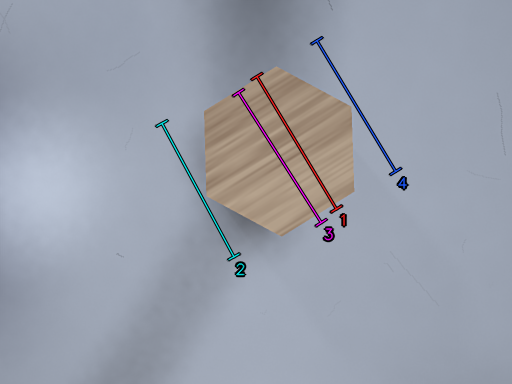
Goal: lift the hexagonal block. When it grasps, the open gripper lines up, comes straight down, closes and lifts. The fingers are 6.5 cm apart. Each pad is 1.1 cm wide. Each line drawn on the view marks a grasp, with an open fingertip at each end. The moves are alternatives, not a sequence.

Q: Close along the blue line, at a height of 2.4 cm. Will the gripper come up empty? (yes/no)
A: yes

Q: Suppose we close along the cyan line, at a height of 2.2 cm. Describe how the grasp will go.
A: It slips out as the fingers close.
